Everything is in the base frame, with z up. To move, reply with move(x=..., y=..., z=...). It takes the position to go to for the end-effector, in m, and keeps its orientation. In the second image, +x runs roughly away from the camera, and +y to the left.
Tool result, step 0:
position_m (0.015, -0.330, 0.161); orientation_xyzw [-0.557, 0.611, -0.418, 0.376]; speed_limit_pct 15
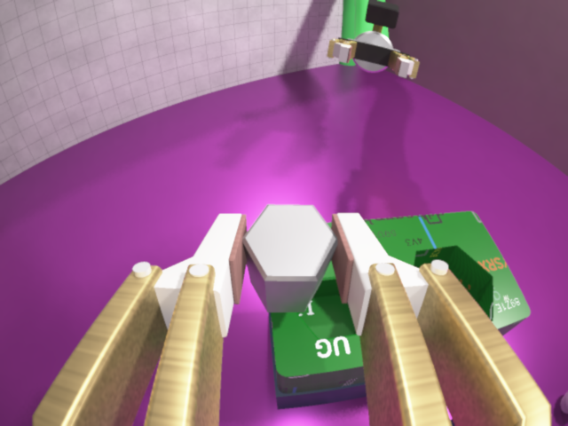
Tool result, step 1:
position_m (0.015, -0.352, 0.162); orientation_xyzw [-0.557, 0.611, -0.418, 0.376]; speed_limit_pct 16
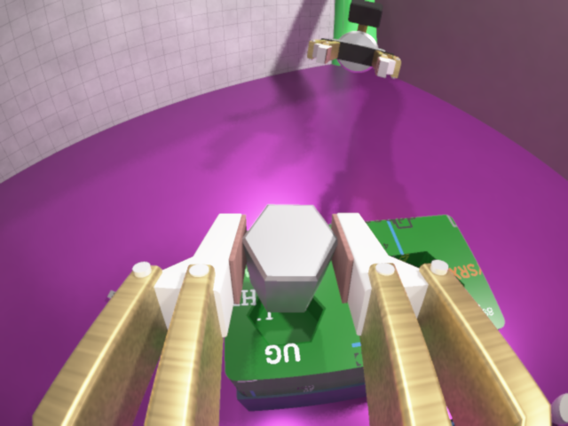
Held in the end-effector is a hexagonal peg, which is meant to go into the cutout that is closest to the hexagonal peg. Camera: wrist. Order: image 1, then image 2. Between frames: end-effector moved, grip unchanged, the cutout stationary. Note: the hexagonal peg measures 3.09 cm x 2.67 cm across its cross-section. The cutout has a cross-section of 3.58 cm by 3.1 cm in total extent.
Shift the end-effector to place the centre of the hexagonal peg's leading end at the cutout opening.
move(x=0.008, y=-0.352, z=0.146)
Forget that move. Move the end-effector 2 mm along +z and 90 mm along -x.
move(x=-0.075, y=-0.352, z=0.164)
